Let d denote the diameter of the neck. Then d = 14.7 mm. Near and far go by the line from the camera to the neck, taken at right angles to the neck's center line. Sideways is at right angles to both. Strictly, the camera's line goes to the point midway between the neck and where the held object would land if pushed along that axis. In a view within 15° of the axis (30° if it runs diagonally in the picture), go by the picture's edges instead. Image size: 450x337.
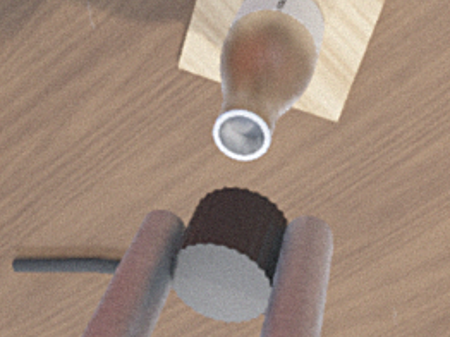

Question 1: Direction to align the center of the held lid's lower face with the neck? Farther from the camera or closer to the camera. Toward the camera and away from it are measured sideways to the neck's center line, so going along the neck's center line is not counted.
Farther

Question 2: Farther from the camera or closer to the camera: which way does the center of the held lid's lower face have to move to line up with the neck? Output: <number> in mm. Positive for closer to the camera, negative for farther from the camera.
-3.9

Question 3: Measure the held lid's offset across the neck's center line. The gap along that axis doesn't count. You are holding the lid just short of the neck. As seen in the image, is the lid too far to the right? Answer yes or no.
Yes

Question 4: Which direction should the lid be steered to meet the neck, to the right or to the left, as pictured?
It should be steered to the left.

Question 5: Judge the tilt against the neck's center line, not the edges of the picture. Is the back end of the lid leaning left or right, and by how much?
Left, 4°

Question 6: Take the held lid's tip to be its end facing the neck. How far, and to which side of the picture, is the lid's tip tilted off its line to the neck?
4° to the right

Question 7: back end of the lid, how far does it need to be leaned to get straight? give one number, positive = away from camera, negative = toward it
-3°

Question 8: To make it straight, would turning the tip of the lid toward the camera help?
No
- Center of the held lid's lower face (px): (242,226)
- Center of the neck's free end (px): (241,136)
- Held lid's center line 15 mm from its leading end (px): (223,274)
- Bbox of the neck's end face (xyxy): [213, 110, 270, 160]
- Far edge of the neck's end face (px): (234,158)

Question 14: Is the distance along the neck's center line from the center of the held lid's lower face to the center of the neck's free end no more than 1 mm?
No
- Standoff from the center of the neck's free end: 38.4 mm
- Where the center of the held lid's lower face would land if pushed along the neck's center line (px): (269,131)
